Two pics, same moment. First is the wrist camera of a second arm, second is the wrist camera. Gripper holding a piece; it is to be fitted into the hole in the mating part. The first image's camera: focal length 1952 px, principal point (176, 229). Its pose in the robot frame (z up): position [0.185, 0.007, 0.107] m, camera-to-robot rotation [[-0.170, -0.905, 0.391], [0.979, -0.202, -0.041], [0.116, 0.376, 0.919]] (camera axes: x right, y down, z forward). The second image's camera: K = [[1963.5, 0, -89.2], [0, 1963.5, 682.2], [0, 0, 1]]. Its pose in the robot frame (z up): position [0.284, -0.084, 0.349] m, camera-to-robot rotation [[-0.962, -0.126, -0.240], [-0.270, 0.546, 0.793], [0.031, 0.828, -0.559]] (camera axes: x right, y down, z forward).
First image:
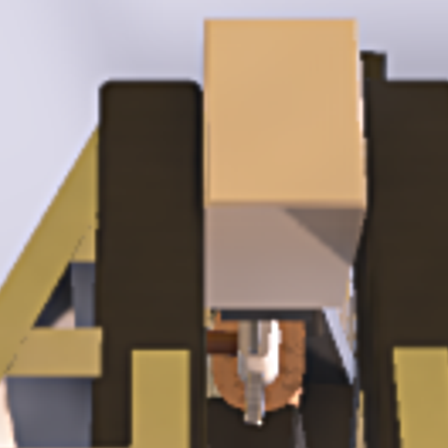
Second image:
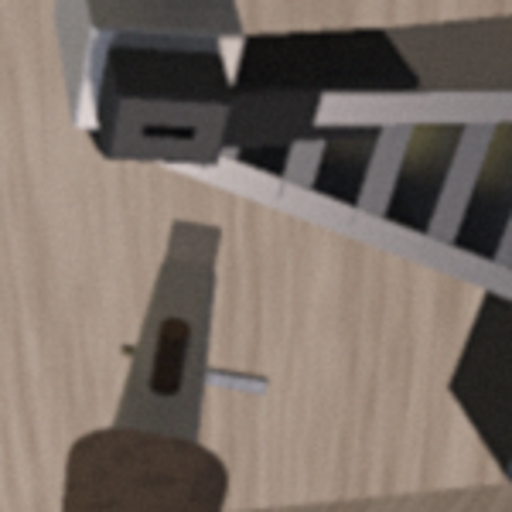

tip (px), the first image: (254, 326)
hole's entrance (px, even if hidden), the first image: (264, 261)
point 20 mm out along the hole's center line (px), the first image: (252, 354)
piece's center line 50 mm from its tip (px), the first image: (261, 367)
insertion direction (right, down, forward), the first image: [0.00, -0.38, -0.92]
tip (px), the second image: (197, 226)
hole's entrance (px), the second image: (168, 132)
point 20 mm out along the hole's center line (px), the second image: (206, 295)
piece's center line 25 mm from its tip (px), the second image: (148, 465)
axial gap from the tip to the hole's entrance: 0.0122 m
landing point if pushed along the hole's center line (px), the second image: (174, 129)
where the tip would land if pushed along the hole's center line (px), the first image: (261, 266)
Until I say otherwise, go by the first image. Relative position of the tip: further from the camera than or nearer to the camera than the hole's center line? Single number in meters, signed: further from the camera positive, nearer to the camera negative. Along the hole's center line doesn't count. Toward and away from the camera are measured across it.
-0.0005
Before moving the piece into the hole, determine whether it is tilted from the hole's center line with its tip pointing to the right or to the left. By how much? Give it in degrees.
left, 1 deg
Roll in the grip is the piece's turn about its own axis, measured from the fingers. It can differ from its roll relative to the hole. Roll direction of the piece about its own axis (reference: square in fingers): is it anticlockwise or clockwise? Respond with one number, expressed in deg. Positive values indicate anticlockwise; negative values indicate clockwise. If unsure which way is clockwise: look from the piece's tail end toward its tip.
-3
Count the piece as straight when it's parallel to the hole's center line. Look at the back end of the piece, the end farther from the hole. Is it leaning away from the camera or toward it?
Away
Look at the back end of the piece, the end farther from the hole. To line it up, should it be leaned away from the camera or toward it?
Toward it
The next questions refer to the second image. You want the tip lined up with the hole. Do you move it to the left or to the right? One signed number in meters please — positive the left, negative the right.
0.0005
